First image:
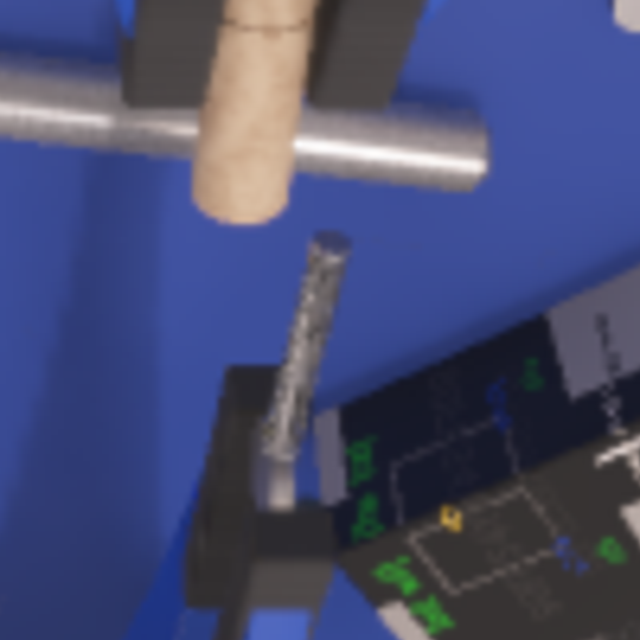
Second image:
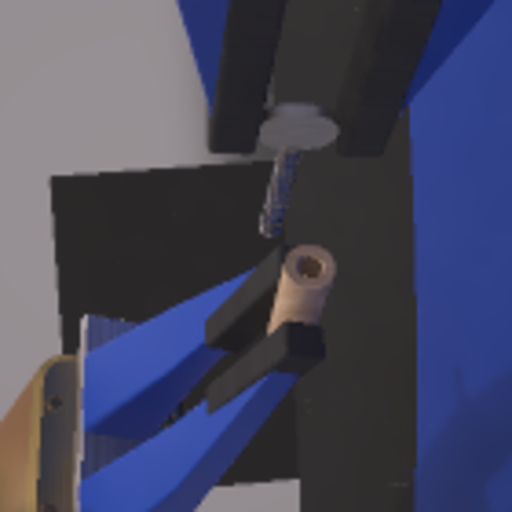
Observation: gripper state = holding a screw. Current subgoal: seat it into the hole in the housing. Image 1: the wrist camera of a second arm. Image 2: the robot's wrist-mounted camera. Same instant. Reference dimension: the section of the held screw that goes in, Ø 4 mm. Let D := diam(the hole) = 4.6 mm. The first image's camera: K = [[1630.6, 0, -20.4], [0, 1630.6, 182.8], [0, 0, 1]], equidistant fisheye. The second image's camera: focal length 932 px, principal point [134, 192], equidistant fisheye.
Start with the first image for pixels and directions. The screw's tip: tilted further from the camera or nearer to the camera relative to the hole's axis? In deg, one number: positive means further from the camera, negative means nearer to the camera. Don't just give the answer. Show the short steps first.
Tip at [332, 242]
30 mm back along its center line: [278, 452]
If it were straight, that would be at [291, 458]
The difference has a component of 3.1 px further from the camera
At about 6.82 px/mm, that's 3.1 / 6.82 = 0.5 mm
Its rear end leans asin(0.5 / 30) = 1° that way, so its tip points nearer to the camera
=> -1
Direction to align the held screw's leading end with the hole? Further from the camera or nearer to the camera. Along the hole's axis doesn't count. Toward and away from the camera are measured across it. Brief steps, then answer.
The first image: tip at [332, 242], hole at [239, 192]
The second image: tip at [269, 228], hole at [310, 266]
Let g be the gap along the axis, d the offset away from the first image's camera, and s the offset to the right in the first image
s ≈ 9.6 mm
In the first image it looks 3.5 mm out along the axis: 0.79 g - 0.61 d + 0.02 s = 3.5
In the second image it looks 4.7 mm out along the axis: 0.51 g + 0.47 d + 0.72 s = 4.7
Solving: g = 0.3 mm, d = -5.0 mm
=> further
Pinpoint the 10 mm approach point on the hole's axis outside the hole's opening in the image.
[228, 270]
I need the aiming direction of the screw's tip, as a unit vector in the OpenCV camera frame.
[0.05, -0.77, -0.64]
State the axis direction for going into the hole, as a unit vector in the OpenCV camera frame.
[0.00, -0.79, -0.62]
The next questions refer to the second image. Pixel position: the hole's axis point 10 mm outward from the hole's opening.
[318, 238]
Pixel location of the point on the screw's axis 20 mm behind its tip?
[284, 171]
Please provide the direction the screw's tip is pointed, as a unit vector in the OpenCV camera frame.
[-0.01, 0.52, 0.86]
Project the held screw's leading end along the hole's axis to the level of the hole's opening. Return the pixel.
[269, 229]
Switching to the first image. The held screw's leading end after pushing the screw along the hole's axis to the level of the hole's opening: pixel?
[332, 240]
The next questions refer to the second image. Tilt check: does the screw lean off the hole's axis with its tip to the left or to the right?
left
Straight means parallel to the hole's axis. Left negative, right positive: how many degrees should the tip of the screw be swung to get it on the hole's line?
2°
